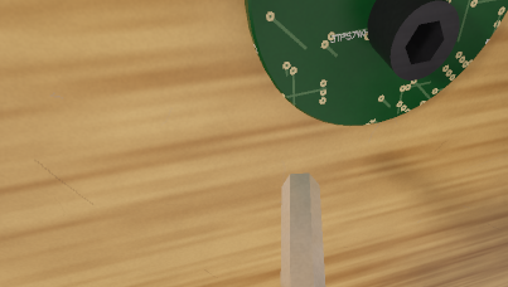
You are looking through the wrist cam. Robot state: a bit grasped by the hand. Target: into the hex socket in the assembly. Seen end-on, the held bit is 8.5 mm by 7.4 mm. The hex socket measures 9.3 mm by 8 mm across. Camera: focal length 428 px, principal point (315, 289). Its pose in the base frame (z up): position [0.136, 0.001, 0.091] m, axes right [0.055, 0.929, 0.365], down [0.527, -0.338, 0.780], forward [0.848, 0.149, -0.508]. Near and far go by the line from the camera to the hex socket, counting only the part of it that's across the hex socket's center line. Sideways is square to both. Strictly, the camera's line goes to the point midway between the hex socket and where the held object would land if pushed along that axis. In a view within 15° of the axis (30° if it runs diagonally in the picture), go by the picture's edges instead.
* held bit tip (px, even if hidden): (300, 184)
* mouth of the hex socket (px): (424, 43)
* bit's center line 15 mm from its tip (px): (301, 236)
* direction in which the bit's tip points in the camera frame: [-0.04, -0.84, 0.54]

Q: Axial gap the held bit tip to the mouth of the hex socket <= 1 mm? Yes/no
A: no
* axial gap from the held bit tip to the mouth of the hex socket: 8.5 mm
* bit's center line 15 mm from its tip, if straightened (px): (326, 232)
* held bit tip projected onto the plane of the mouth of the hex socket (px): (287, 160)

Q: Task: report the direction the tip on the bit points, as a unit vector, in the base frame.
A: [0.01, 0.33, -0.94]

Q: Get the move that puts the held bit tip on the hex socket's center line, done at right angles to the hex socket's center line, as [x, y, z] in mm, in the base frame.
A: [-19.0, 32.4, 0.0]

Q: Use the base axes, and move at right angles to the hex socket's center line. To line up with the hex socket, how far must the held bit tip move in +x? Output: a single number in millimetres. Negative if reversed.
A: -19.0

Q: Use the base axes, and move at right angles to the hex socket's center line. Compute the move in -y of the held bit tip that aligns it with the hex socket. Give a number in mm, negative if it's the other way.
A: -32.4
